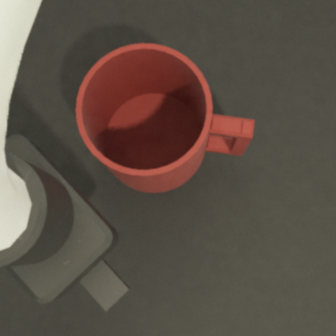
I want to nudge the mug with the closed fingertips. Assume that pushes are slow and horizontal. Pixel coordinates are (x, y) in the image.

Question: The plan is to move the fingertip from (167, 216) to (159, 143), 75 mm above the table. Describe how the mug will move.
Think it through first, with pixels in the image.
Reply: In the image, it goes mostly up.
The center of mass is at (158, 130). Projected to the push's height, it's at (156, 119).
The push's line passes through the center of mass.
Pushing up, through the center of mass, slides it with almost no turn.
Answer: It slides along with almost no turn.
